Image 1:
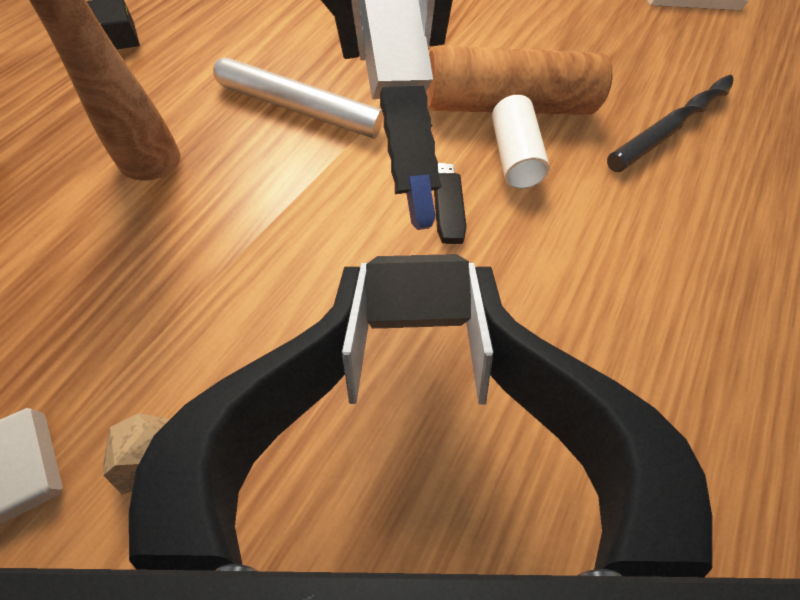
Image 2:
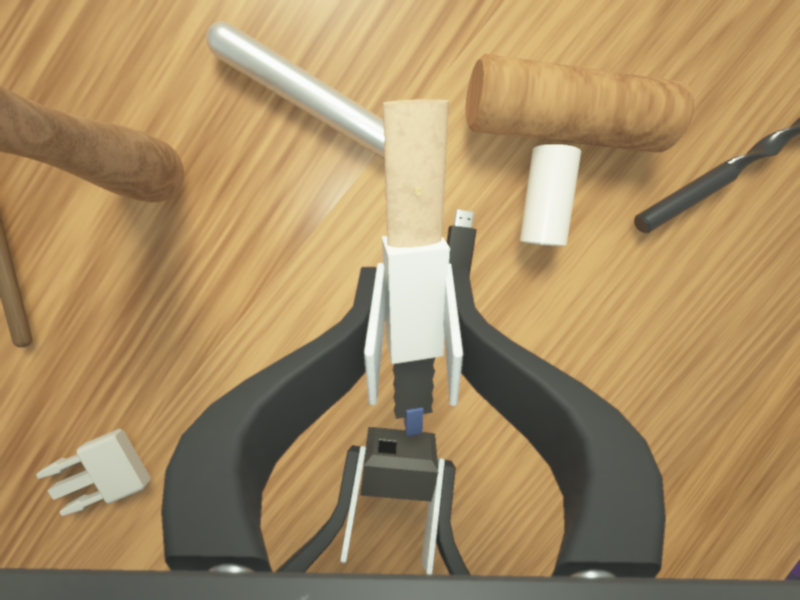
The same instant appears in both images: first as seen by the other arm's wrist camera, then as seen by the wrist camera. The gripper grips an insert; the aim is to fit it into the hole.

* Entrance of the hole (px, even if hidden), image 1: (396, 260)
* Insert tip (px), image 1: (424, 228)
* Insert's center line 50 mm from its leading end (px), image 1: (392, 32)
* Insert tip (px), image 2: (413, 431)
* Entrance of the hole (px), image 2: (387, 446)
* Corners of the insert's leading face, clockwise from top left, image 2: (407, 428), (416, 426), (418, 434), (409, 436)
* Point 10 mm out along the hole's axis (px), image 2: (391, 423)
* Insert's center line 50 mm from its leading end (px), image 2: (414, 305)
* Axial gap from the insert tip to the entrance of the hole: 8.0 mm
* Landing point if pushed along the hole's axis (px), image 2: (409, 449)
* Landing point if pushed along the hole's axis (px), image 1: (425, 258)
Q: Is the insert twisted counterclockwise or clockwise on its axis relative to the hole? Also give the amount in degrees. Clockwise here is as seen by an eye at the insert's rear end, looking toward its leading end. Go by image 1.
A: Counterclockwise, 13°
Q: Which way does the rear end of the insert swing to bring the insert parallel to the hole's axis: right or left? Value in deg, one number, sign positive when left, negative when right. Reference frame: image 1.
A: -7
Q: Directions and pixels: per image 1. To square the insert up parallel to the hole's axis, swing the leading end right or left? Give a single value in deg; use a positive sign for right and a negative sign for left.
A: -7
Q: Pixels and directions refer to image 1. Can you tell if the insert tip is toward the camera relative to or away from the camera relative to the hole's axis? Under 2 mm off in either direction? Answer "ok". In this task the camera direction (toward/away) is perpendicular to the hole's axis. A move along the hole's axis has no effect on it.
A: ok
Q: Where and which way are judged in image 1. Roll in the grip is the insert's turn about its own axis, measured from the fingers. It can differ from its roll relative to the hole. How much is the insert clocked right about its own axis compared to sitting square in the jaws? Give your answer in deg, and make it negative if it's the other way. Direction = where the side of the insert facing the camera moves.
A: +13
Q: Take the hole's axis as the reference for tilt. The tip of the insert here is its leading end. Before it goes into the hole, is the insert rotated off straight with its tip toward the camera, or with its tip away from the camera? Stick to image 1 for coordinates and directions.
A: It's rotated with its tip away from the camera.
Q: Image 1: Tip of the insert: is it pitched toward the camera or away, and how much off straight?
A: Away, 10°
